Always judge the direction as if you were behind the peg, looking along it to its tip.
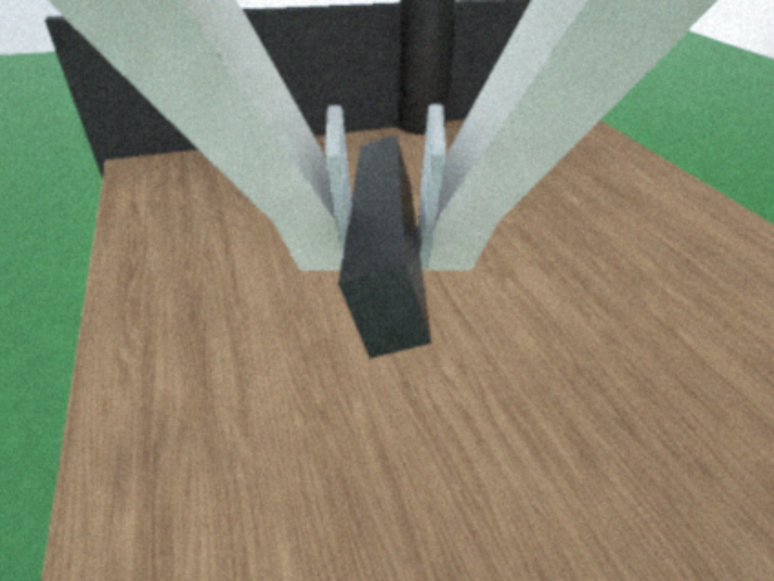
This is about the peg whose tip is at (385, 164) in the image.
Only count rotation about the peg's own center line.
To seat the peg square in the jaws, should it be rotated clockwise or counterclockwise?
clockwise

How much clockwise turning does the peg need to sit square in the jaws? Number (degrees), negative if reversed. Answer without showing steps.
17
